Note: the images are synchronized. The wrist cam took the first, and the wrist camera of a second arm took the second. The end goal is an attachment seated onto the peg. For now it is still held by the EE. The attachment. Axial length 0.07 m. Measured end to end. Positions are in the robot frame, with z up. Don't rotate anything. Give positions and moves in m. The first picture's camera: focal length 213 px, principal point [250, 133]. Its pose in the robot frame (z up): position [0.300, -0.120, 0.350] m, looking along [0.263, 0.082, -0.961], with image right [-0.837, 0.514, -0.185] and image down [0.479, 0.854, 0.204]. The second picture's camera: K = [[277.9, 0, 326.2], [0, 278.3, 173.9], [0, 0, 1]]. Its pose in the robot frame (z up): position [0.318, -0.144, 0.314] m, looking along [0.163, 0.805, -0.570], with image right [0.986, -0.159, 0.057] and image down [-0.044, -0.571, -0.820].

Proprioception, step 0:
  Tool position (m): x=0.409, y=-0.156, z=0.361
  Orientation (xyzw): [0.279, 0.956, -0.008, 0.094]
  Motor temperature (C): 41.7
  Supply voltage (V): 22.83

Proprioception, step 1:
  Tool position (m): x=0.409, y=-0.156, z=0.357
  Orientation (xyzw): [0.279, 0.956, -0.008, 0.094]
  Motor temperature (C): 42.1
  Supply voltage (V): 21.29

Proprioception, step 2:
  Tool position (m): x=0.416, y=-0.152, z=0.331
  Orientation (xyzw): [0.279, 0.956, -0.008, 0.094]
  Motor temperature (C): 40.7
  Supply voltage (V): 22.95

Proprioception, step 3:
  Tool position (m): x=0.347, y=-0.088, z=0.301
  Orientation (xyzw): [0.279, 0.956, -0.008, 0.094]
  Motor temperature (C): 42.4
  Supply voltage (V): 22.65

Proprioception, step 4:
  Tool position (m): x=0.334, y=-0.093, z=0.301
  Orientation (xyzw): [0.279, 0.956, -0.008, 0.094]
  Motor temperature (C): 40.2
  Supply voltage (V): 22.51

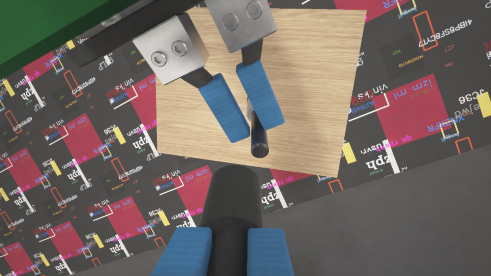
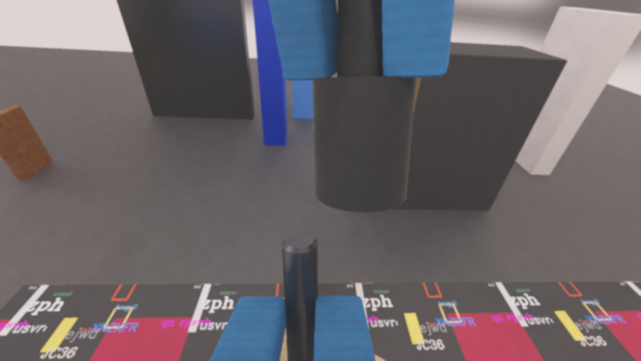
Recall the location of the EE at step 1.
x=0.409, y=-0.156, z=0.357
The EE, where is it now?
x=0.334, y=-0.093, z=0.301
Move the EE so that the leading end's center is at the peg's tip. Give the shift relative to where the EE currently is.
x=-0.013, y=-0.006, z=-0.006
